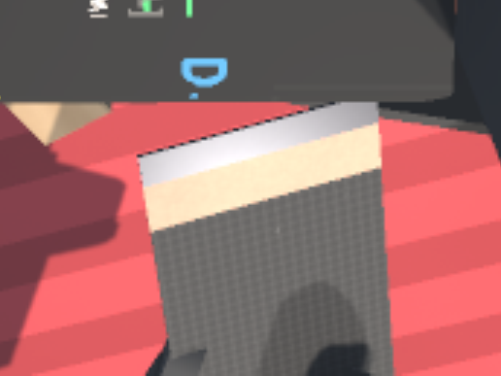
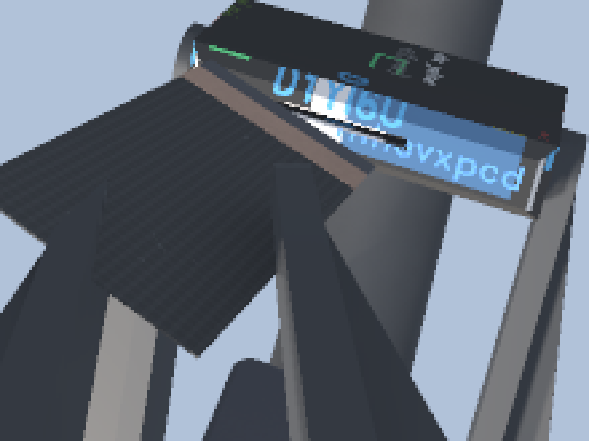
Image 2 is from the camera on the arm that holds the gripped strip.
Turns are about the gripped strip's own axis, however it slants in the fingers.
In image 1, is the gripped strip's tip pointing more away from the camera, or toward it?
toward
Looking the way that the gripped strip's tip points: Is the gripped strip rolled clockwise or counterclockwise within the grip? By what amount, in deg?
clockwise, 29 degrees
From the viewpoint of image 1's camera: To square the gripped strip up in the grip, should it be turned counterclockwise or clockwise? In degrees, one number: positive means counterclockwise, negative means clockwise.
-29
